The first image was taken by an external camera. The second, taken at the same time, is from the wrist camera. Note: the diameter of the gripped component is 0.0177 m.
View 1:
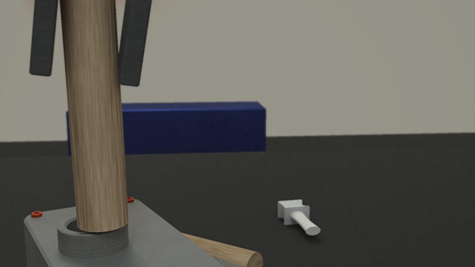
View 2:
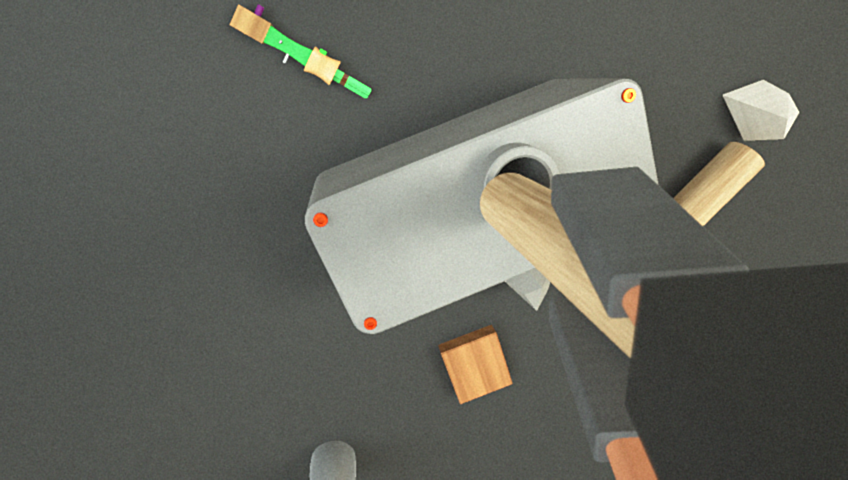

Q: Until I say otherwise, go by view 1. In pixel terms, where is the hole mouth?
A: (92, 222)

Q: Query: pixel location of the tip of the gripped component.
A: (103, 222)

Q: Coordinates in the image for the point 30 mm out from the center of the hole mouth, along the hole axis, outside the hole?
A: (88, 141)

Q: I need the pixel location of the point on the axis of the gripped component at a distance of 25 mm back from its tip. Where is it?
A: (98, 154)

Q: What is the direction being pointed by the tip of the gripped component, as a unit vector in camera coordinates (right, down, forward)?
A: [0.02, 0.98, 0.20]

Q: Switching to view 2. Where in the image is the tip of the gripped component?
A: (508, 201)

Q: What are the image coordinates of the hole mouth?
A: (523, 187)

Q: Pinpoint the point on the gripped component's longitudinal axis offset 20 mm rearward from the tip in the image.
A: (532, 218)

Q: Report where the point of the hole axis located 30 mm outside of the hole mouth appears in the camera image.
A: (566, 213)

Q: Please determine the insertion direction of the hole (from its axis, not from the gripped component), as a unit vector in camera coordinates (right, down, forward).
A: [-0.16, -0.32, 0.93]

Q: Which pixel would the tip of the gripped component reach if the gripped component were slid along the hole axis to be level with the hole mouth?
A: (506, 200)

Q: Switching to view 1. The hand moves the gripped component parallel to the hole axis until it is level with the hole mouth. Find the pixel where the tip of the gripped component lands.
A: (103, 226)

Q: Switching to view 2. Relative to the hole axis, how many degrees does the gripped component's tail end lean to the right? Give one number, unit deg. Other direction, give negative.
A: 0

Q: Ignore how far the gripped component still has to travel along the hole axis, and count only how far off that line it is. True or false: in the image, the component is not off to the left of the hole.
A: False

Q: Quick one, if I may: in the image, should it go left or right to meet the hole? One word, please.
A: right

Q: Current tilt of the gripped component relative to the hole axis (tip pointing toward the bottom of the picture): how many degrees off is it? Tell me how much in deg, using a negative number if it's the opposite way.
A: 1

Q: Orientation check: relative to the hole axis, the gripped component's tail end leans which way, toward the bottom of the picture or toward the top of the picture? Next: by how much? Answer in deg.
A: 1° up

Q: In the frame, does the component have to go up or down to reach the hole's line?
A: It has to go up in the frame.

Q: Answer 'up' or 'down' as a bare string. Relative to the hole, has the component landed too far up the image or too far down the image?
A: down
